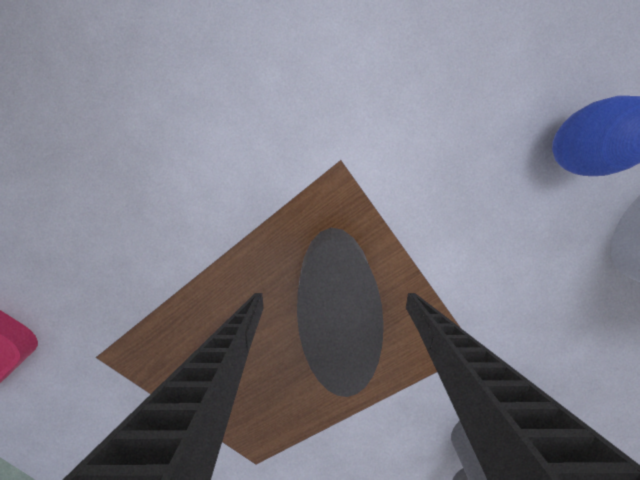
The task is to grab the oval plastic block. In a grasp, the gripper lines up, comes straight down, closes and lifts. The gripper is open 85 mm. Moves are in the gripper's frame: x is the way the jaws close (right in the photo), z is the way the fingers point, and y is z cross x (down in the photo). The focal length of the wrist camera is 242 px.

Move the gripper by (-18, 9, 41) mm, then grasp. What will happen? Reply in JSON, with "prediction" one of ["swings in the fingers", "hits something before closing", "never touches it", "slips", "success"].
{"prediction": "hits something before closing"}

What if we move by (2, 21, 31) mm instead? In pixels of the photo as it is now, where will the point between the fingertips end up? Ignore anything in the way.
(333, 300)

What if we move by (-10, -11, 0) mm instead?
(317, 283)

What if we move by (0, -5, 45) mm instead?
(331, 259)
